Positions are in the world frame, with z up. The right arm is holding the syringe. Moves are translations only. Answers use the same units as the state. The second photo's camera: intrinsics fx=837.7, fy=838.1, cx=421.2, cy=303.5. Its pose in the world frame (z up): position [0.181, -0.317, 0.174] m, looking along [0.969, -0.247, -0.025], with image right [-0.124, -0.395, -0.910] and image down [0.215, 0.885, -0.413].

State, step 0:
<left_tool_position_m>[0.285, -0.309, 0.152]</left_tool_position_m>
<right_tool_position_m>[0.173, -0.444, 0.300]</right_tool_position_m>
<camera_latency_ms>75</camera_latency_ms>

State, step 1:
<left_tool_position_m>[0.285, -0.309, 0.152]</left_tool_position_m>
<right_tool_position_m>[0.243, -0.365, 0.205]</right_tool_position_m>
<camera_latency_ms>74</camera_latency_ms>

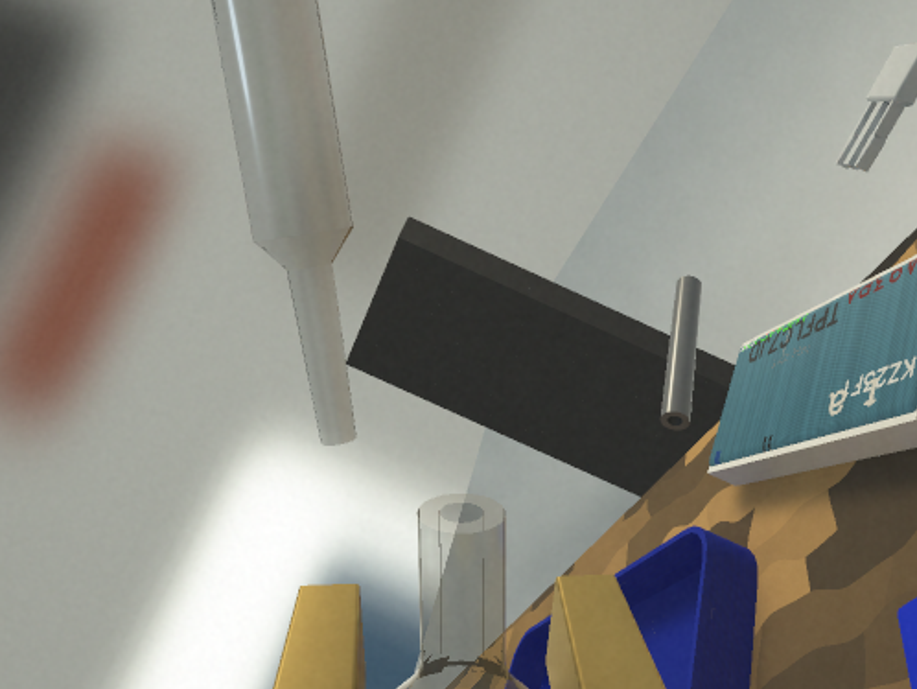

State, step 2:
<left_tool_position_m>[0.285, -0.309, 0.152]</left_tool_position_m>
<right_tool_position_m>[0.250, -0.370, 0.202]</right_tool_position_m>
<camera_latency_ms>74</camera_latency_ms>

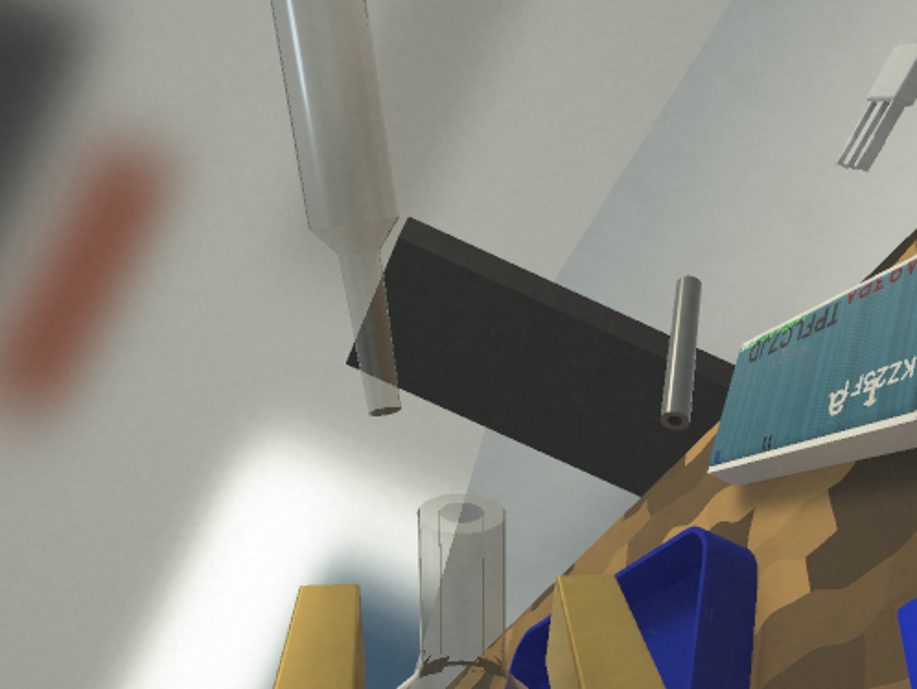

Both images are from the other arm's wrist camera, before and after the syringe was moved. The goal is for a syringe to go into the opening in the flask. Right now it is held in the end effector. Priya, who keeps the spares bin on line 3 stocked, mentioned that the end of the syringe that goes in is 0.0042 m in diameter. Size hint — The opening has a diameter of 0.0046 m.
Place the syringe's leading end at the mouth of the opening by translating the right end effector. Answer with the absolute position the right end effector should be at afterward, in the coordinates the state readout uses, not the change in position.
[0.253, -0.364, 0.190]
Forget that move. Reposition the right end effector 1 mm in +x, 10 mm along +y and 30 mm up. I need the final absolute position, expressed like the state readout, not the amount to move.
[0.251, -0.360, 0.232]
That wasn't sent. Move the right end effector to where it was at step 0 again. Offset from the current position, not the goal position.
[-0.077, -0.074, 0.098]
